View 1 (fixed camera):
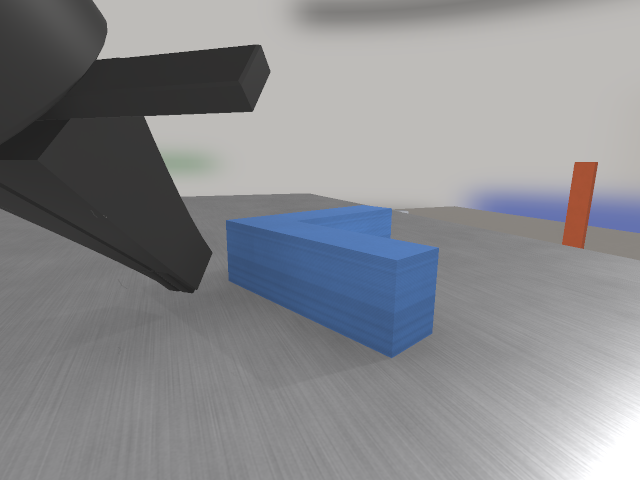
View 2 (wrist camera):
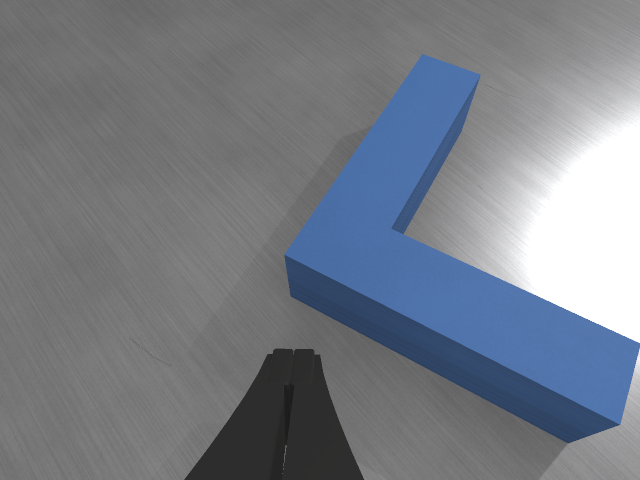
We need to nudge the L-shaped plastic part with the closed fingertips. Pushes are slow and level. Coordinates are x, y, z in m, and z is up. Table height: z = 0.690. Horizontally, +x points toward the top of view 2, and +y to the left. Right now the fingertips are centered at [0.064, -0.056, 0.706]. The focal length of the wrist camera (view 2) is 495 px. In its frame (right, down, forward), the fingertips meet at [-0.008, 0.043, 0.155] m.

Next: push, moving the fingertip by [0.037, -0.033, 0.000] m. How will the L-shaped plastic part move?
It slides along with almost no turn.
